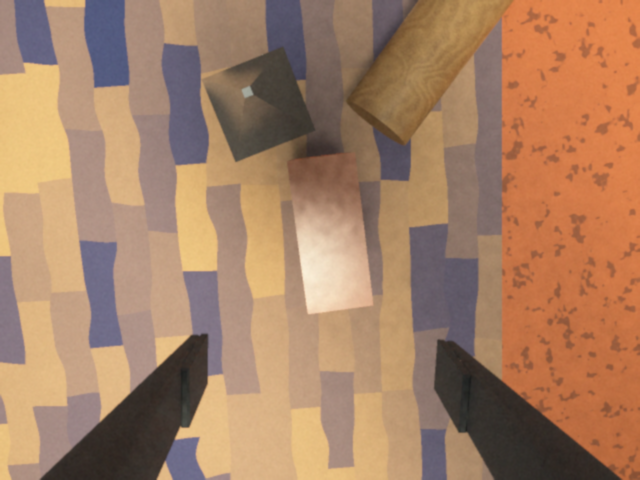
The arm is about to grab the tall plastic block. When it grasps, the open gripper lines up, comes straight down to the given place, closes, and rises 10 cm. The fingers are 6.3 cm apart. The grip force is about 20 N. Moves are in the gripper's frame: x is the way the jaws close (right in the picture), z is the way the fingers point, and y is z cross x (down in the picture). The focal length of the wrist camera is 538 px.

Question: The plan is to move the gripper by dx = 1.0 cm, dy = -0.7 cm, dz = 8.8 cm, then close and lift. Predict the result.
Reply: The fingers miss it, and close on air.

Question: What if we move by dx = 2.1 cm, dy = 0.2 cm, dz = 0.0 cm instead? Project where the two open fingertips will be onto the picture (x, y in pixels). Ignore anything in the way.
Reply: (284, 365) and (508, 371)

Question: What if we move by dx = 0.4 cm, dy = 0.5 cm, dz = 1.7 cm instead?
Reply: (232, 353) and (433, 357)

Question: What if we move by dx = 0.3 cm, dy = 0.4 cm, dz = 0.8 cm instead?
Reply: (221, 362) and (436, 367)

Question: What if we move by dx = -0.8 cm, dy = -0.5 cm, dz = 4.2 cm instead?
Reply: (205, 299) and (383, 304)
